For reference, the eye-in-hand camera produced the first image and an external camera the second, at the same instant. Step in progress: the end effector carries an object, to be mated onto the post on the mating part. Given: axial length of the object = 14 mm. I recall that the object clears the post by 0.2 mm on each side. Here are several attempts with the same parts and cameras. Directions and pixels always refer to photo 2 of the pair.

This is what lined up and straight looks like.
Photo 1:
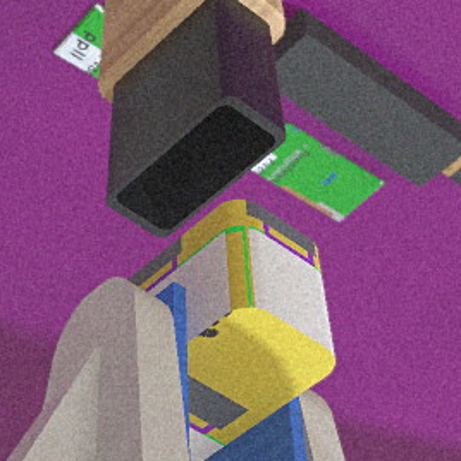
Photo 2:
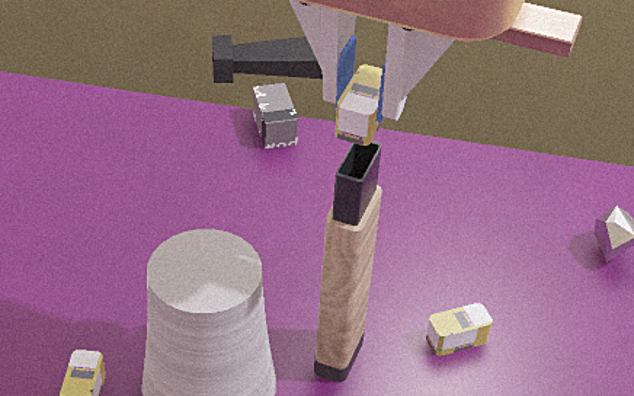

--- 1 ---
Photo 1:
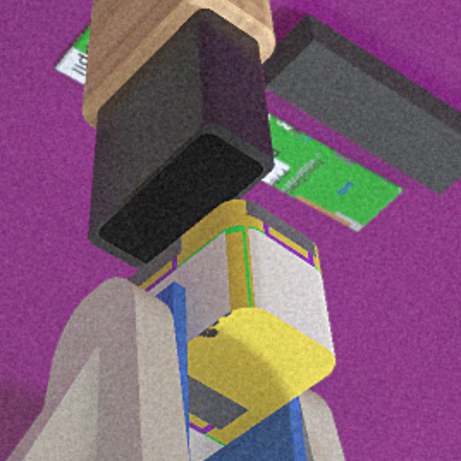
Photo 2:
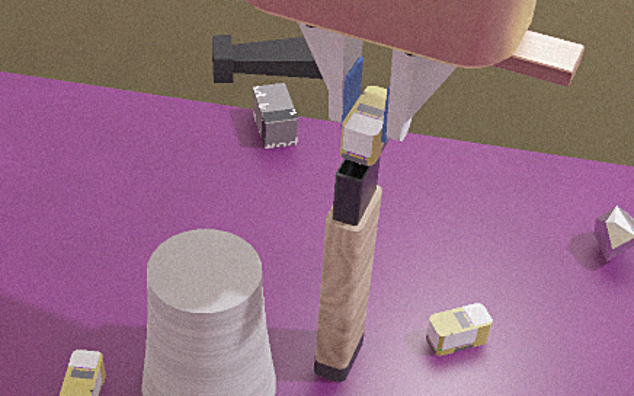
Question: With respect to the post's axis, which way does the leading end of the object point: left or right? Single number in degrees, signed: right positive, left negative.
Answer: 0.0
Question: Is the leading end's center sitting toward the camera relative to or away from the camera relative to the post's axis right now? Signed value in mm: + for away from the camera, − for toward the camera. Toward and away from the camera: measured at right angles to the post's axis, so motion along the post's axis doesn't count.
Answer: -1.4
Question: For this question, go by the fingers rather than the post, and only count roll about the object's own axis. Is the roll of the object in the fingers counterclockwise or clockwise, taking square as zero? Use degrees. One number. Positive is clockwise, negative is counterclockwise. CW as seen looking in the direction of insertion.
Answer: 0.0
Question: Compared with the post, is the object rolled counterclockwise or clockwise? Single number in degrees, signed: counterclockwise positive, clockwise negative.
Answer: -2.5
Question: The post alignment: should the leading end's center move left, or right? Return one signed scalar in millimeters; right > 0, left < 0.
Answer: -2.8
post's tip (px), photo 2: [359, 158]
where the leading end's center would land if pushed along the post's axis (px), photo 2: [366, 161]
